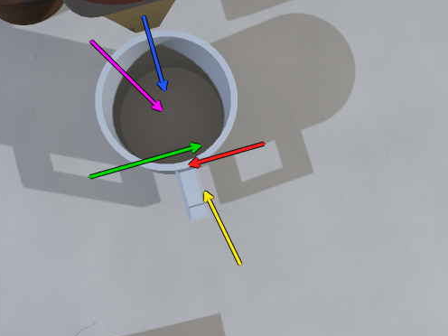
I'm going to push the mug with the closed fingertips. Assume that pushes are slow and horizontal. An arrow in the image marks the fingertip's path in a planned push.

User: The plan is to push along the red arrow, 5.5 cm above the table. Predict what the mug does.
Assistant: It slides, and turns clockwise by about 30° (seen from above).
